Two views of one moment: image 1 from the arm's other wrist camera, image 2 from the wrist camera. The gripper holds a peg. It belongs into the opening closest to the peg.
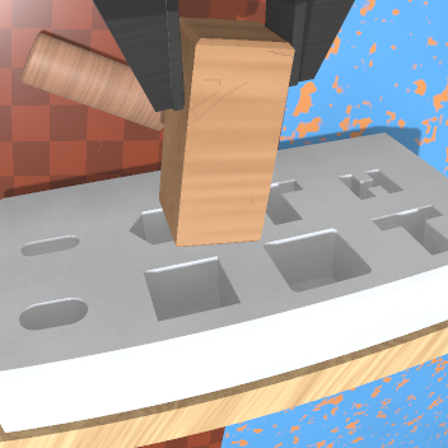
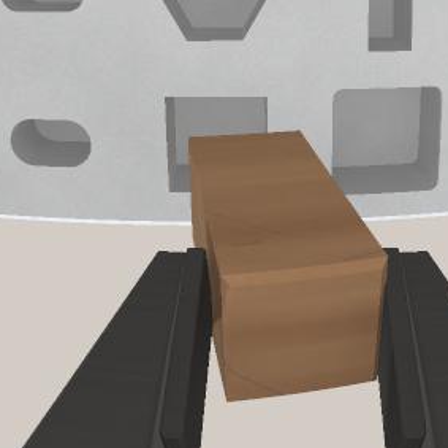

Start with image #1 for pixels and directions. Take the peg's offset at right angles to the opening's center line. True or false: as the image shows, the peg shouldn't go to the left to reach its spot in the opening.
False
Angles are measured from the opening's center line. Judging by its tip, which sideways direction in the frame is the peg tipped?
Left
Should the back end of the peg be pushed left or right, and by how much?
Left, 9°
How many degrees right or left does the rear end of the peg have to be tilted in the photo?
9° left.
